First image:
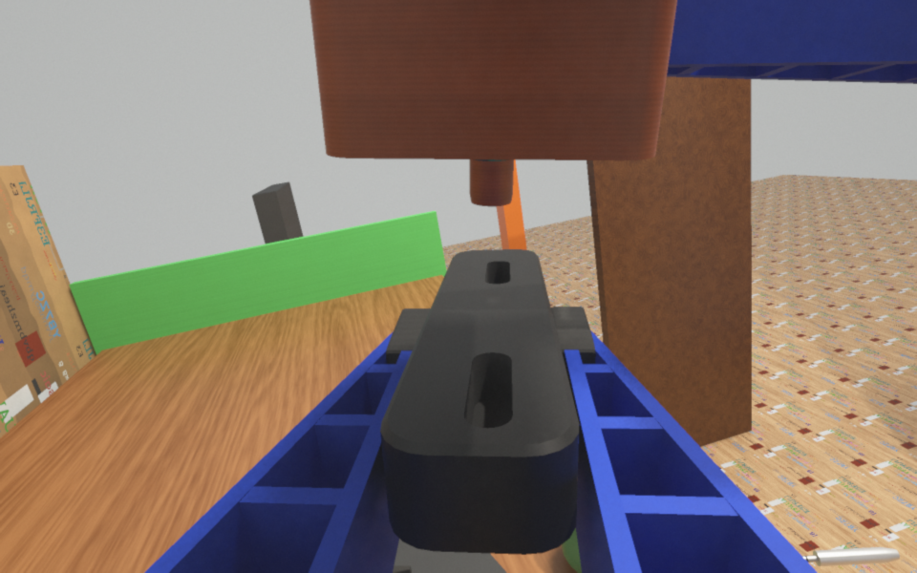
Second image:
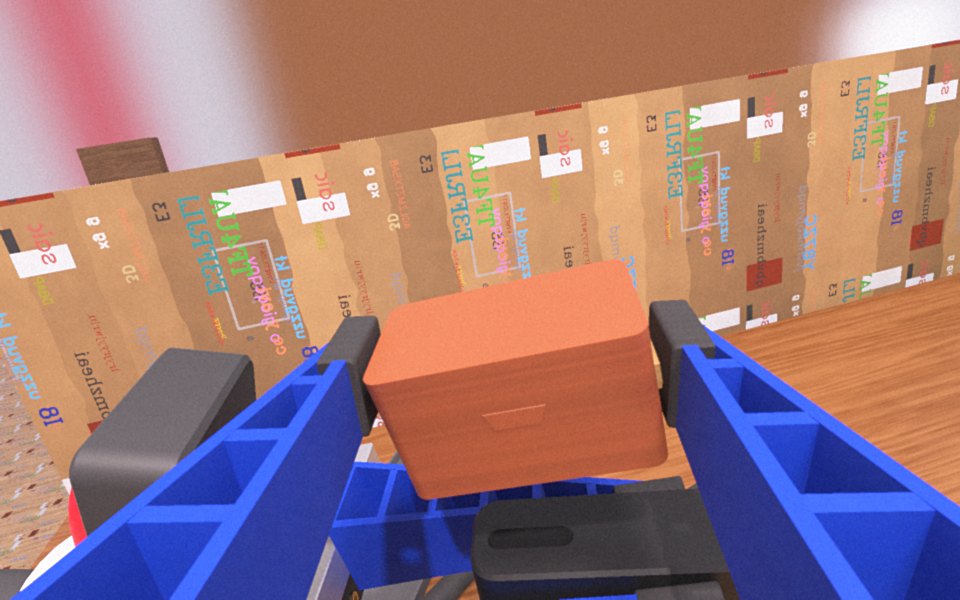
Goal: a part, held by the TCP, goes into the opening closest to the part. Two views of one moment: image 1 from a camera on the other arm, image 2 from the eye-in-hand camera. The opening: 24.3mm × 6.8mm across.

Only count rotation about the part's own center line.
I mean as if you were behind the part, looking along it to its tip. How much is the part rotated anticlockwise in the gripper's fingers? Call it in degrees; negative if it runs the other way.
-0.7
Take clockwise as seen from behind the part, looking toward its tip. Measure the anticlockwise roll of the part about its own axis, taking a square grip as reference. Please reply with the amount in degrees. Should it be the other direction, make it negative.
-0.7
